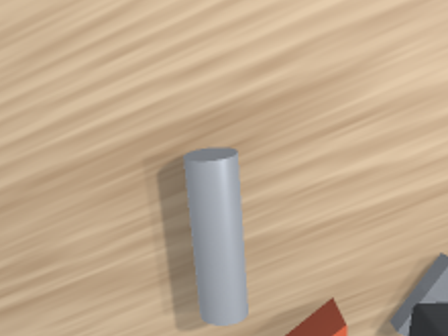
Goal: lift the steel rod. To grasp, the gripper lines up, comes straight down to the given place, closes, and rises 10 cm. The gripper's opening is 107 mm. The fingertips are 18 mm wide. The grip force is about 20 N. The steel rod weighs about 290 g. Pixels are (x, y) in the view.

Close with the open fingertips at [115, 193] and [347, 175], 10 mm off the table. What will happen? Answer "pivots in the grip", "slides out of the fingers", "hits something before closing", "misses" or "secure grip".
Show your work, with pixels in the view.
Way in: clear.
The fingers overlap it by 14 mm from their tips.
Width at the pads: 25 mm
Once gripped, the pads press on it head-on.
Weight: about 290 g
Center of mass: [217, 238], 25 mm horizontally from the middle of where it's gripped
The pads can hold that.
Answer: secure grip
